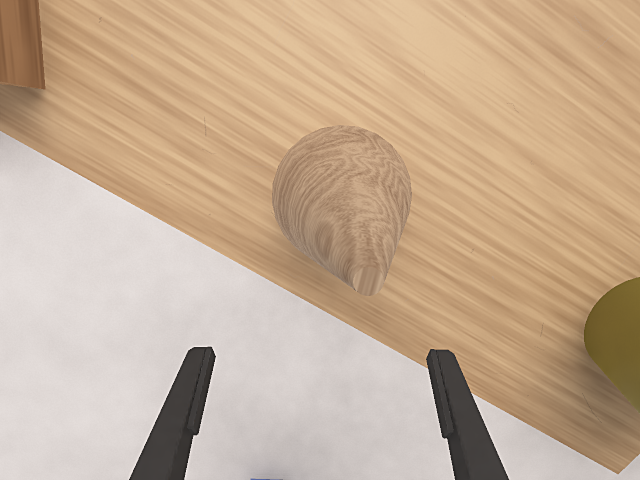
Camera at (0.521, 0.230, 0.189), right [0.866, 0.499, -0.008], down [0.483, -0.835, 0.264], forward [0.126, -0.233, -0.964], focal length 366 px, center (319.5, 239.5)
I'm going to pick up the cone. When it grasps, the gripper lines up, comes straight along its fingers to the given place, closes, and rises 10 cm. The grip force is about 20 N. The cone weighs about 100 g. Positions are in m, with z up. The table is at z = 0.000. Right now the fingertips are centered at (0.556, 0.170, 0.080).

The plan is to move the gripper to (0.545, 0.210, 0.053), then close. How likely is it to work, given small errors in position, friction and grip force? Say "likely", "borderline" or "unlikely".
likely

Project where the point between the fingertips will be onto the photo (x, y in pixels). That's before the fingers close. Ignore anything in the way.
(350, 219)

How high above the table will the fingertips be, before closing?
0.053 m

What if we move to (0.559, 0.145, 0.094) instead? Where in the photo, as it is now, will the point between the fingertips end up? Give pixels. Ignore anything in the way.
(291, 440)

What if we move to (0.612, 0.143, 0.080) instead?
(415, 474)

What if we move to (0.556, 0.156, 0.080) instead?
(302, 380)

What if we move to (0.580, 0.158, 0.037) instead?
(353, 343)
